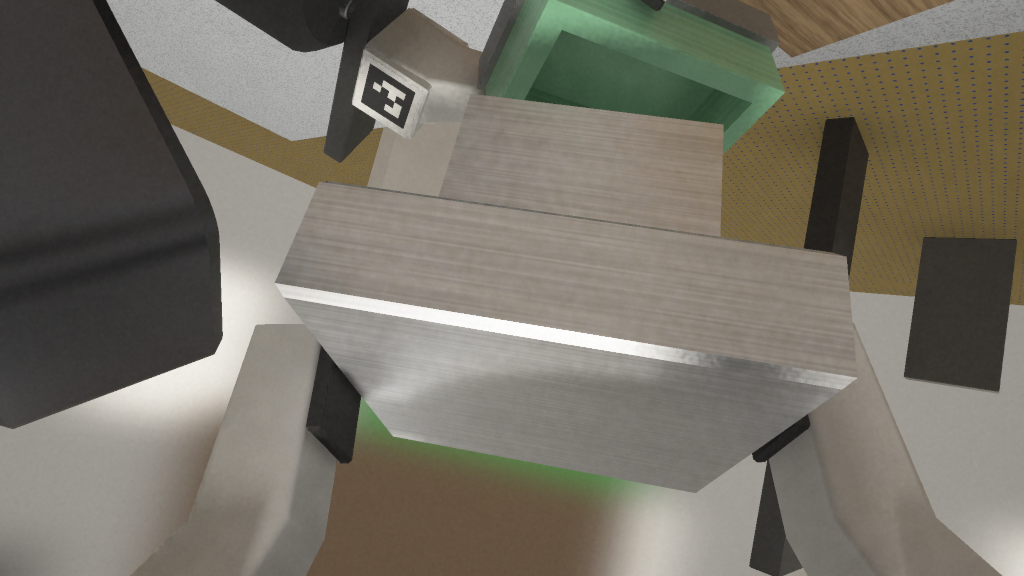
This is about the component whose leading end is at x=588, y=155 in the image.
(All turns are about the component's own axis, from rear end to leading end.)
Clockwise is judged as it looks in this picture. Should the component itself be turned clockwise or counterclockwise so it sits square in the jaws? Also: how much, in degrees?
1° clockwise
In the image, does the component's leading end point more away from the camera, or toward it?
away
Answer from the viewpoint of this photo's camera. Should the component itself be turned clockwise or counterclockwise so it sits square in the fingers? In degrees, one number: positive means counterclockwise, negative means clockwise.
-1
